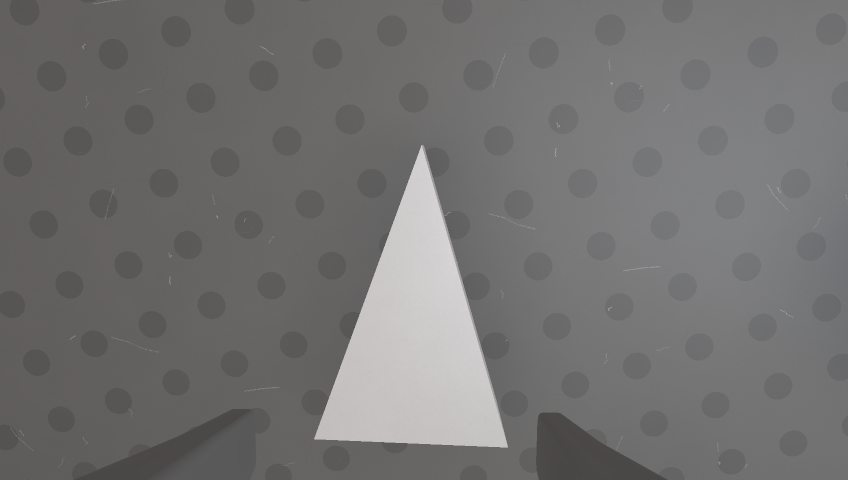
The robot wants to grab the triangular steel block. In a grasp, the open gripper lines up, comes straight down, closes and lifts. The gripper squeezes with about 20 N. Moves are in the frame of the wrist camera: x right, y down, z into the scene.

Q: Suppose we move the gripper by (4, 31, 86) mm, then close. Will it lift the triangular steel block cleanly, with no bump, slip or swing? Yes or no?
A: No

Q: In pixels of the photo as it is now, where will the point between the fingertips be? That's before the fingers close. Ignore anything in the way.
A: (416, 449)

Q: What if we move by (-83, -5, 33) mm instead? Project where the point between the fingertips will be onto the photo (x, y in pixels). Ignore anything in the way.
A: (112, 386)

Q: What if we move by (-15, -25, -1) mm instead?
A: (329, 333)

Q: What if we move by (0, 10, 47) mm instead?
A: (402, 422)

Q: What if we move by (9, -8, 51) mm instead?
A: (431, 362)

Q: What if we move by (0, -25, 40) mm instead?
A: (401, 313)

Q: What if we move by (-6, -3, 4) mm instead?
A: (369, 423)
